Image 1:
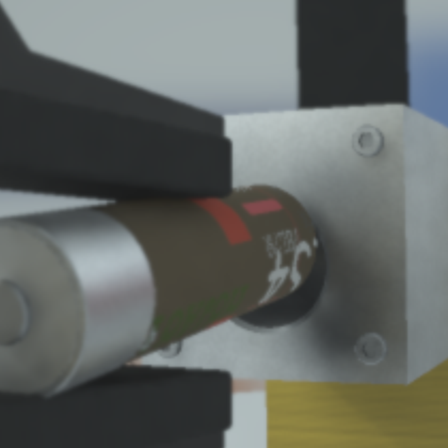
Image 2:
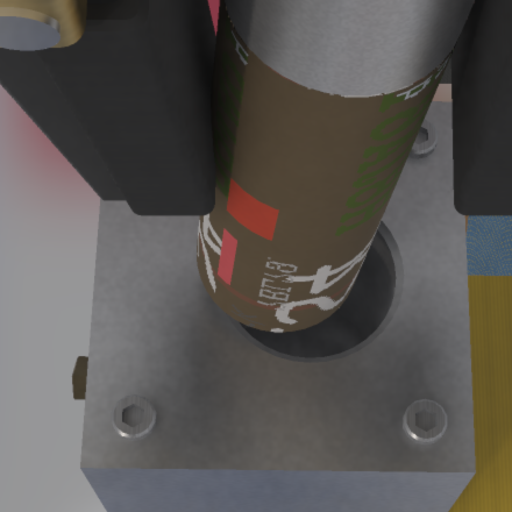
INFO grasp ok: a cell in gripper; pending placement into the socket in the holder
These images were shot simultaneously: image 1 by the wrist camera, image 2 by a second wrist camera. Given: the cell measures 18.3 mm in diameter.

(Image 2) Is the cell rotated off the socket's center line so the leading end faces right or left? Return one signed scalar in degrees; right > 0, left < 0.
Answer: -5
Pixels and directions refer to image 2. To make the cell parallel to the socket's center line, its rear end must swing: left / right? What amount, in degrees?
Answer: Left, 5 deg
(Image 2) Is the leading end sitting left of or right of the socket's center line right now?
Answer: Left
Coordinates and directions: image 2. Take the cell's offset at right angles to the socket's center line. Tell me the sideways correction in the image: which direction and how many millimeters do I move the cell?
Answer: Right, 4 mm
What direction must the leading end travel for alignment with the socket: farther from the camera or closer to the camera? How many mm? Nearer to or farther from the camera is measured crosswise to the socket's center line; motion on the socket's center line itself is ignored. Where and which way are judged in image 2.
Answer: Closer, 1 mm
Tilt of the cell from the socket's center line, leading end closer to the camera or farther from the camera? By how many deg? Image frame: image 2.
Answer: 0 deg
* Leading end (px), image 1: (262, 242)
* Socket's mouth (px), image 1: (265, 266)
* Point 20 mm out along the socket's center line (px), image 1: (211, 271)
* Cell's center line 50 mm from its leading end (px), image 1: (89, 289)
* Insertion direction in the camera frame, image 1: [0.38, -0.05, 0.92]
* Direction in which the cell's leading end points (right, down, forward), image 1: [0.38, -0.14, 0.92]
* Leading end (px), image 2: (277, 257)
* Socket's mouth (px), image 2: (310, 273)
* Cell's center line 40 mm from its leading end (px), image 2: (324, 71)
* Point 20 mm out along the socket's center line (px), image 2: (317, 197)
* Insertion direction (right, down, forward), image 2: [-0.05, 0.35, 0.93]
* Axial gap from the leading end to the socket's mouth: 3 mm
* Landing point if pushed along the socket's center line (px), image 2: (277, 266)
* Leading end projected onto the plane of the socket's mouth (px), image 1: (269, 242)
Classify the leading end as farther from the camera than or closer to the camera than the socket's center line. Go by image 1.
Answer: Closer
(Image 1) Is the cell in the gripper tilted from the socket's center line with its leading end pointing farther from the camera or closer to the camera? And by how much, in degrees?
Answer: 0 deg
